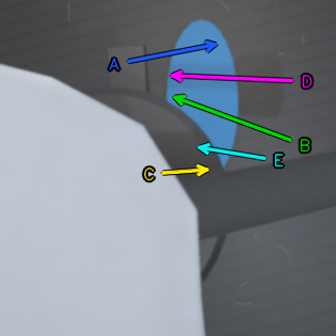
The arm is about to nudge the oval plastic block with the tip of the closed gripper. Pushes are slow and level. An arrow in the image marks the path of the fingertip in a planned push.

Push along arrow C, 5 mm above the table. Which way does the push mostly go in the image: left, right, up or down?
right

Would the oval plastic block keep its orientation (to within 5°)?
No.
